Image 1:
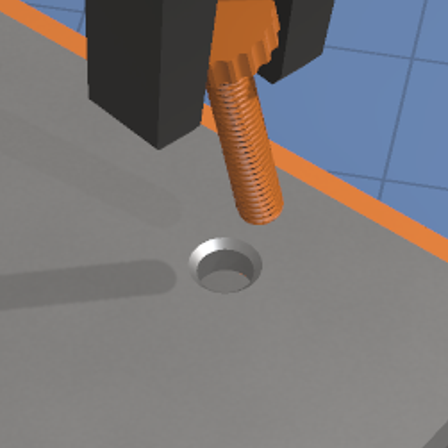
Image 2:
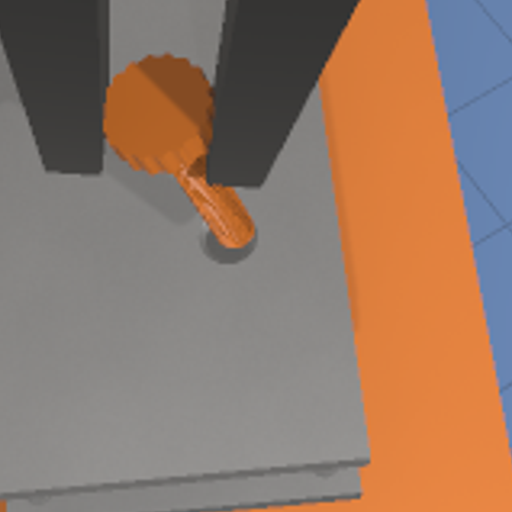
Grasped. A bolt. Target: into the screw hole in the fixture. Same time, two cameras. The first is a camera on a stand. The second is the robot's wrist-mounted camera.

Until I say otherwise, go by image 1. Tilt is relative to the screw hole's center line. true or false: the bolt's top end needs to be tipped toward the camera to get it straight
false
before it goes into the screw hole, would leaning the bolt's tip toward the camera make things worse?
no
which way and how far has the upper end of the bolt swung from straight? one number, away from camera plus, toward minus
-9°
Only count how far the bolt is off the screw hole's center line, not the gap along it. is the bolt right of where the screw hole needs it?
yes
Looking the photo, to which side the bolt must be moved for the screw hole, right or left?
Left
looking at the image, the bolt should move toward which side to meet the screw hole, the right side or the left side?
the left side
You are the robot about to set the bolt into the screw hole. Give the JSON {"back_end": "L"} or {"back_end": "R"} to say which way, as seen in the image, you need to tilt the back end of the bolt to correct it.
{"back_end": "R"}
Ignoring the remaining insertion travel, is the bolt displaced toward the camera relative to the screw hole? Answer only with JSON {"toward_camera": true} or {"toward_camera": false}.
{"toward_camera": true}
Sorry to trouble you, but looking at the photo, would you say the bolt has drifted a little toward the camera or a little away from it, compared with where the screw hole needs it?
toward
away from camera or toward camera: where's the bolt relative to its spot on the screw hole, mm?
toward camera, 1.8 mm
